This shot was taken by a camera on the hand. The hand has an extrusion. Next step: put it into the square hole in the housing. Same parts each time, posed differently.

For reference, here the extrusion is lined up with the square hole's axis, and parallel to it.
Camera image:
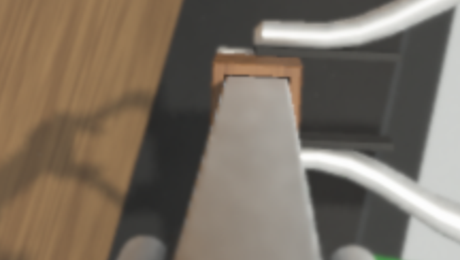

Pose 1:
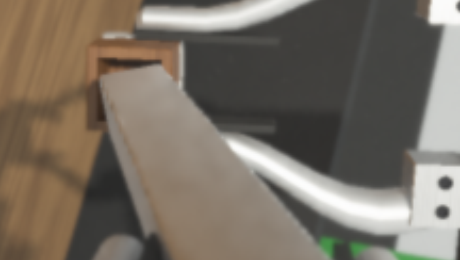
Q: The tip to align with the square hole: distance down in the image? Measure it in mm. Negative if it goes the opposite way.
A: -1

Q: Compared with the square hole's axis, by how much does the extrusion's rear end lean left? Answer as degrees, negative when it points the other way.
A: -13

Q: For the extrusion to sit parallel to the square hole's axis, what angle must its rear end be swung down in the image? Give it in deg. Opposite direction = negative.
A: -1

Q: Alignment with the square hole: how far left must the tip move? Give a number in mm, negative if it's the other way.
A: 3

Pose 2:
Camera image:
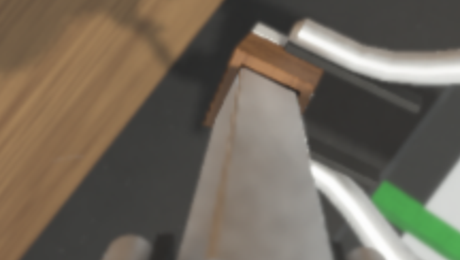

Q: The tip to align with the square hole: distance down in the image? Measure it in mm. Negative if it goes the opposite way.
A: 0

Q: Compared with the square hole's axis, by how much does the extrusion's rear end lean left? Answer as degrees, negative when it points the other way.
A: -10

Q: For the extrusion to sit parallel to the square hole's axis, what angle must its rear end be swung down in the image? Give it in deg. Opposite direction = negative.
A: 6

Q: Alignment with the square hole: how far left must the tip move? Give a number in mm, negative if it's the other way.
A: 0
